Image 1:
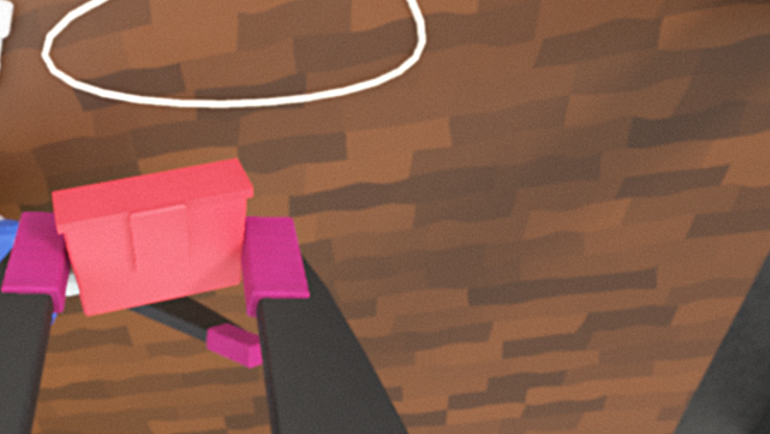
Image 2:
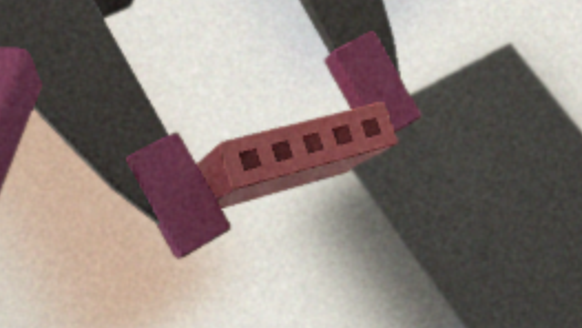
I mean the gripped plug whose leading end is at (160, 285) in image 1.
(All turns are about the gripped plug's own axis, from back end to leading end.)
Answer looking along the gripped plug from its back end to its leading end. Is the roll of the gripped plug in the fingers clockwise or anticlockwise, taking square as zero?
anticlockwise
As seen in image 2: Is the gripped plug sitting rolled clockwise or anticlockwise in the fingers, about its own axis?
clockwise
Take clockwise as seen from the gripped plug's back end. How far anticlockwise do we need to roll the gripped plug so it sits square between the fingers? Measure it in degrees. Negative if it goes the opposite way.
-13
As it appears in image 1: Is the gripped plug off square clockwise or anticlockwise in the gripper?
anticlockwise
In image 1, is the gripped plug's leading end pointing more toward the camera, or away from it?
away
